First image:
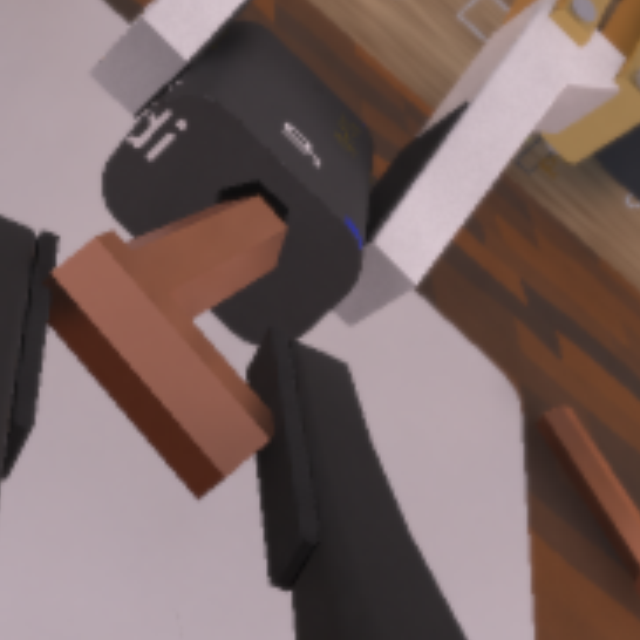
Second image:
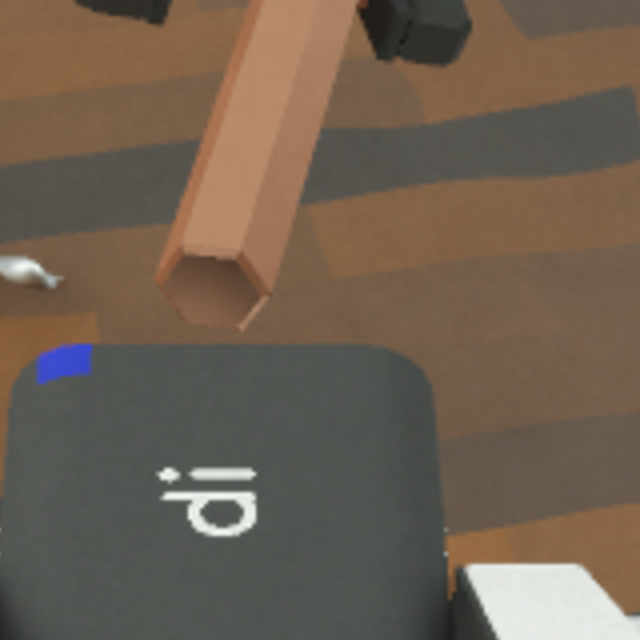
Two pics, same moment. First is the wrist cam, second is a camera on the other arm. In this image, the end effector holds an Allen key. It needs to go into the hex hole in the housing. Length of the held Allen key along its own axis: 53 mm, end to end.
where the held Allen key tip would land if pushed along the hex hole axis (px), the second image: (210, 401)
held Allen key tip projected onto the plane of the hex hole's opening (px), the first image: (258, 206)
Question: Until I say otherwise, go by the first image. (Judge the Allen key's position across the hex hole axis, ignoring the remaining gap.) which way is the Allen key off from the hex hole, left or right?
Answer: right
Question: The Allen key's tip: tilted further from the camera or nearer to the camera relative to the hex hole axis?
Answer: further
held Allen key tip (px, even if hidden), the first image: (248, 235)
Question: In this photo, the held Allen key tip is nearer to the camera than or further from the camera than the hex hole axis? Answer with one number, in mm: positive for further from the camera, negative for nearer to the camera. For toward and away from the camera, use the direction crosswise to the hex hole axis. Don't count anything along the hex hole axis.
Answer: -1.9
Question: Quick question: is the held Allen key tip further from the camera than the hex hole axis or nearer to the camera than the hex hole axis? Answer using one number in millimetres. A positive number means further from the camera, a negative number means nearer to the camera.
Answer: -1.9
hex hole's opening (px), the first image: (248, 219)
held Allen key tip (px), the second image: (211, 291)
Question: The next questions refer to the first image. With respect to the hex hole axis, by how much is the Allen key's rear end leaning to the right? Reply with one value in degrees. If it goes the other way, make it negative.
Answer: -10.8
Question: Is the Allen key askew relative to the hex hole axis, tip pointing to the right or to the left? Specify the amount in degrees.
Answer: right, 10.8°
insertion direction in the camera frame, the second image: [0.00, 0.78, -0.63]
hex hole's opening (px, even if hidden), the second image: (207, 420)
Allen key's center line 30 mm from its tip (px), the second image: (282, 67)
